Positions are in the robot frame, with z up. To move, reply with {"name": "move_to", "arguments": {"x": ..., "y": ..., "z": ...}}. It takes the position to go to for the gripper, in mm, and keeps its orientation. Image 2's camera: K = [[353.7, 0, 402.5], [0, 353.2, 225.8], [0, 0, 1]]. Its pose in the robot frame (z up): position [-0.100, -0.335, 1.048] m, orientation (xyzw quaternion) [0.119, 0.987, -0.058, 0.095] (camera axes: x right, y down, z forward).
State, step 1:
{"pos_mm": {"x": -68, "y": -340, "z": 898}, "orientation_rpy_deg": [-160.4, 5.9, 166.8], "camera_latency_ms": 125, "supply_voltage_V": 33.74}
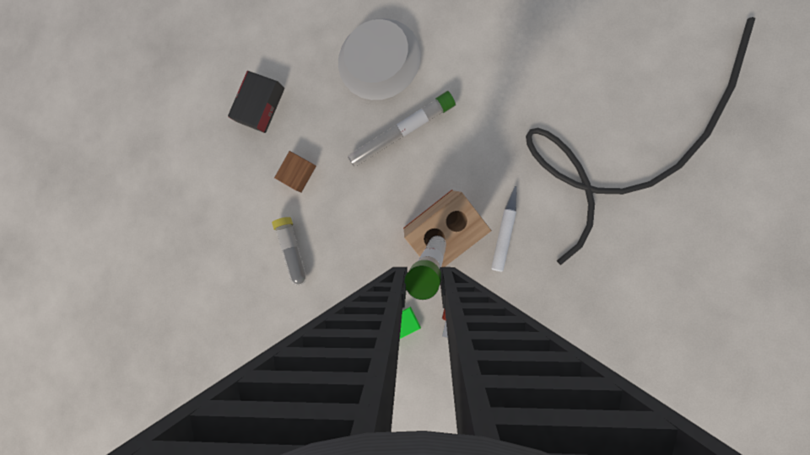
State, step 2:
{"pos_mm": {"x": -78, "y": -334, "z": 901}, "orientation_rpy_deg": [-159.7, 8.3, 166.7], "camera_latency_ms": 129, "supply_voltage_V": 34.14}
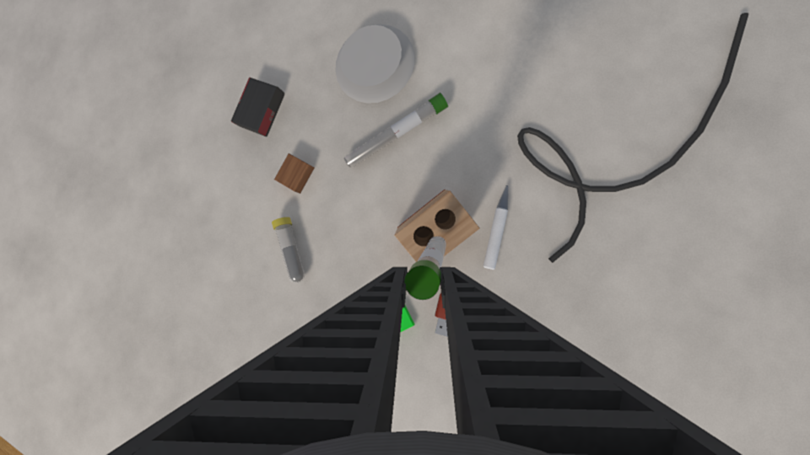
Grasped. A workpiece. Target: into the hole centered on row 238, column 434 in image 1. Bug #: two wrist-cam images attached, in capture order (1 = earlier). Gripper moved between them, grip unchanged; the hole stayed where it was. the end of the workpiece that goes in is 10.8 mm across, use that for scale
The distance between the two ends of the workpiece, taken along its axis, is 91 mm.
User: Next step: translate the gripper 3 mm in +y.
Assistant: {"name": "move_to", "arguments": {"x": -78, "y": -331, "z": 901}}
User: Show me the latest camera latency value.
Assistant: 129 ms
